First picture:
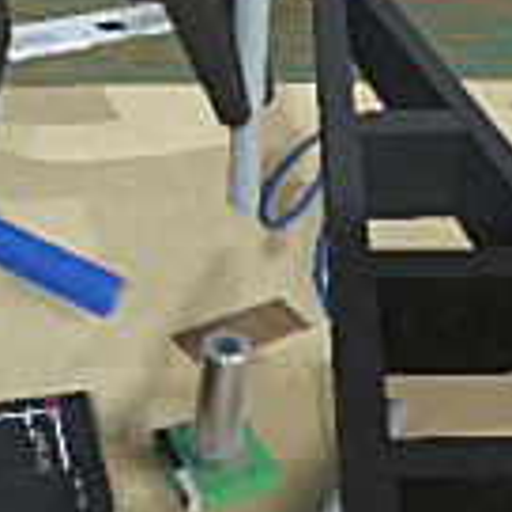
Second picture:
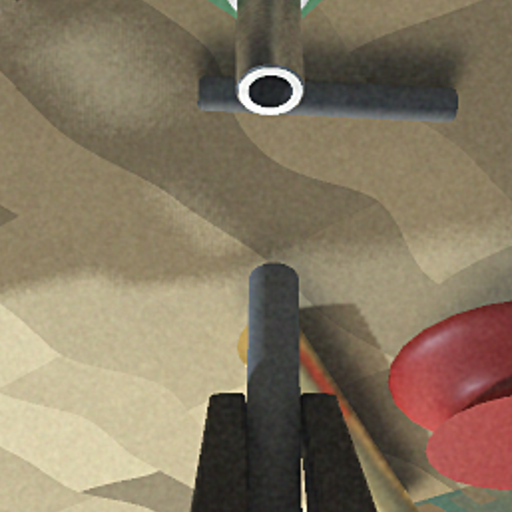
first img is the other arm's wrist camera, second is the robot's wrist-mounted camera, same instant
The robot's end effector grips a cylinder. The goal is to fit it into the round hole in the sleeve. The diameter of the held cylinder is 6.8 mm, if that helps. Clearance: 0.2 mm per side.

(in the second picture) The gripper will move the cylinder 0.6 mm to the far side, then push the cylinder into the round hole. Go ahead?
Not yet. That move goes the wrong way. Swing the cylinder's back end 3° to the far side, pivoting on its tip. Move the cylinder 0.6 mm to the near side. Then guide it straight in.
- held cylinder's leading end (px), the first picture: (243, 205)
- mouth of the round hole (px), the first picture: (226, 344)
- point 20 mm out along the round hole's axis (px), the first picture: (234, 267)
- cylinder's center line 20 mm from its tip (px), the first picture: (246, 118)
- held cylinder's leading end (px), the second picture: (273, 275)
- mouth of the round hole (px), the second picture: (270, 91)
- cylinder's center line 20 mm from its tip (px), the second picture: (273, 396)
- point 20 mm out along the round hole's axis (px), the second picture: (272, 187)
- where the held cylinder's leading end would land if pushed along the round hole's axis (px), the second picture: (270, 94)
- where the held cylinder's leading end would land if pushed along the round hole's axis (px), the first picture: (228, 345)
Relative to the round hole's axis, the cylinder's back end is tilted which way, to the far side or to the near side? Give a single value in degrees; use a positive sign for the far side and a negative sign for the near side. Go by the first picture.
0
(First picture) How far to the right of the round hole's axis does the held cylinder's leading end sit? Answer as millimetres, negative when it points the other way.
0.5
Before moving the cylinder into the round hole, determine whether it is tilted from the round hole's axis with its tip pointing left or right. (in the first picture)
right
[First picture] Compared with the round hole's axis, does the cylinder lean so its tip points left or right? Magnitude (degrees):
3° right
